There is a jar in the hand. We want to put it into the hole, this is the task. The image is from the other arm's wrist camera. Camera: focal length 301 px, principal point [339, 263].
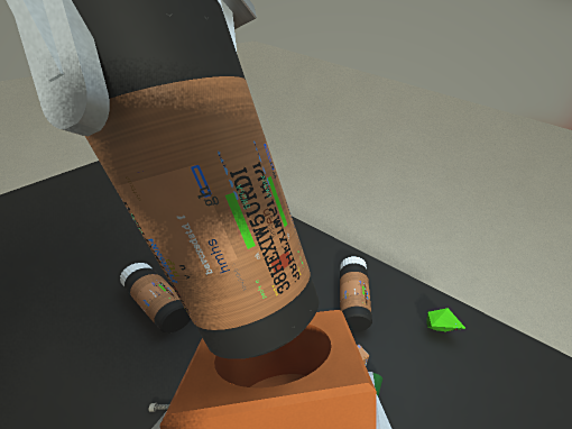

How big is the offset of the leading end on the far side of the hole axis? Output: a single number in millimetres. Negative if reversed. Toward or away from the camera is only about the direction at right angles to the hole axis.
-3

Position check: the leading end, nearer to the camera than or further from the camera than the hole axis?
nearer

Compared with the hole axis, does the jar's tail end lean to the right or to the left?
left

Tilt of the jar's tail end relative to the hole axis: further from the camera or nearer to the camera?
nearer

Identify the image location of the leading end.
[266, 320]

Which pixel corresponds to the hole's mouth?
[274, 348]

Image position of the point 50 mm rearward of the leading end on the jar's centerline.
[200, 172]

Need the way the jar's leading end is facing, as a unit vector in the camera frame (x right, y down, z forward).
[0.24, 0.87, 0.44]

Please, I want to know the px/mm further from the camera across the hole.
1.5

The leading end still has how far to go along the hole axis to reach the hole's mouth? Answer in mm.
13 mm

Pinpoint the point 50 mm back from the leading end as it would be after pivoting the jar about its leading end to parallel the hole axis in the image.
[246, 165]

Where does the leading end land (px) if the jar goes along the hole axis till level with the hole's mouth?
[270, 354]
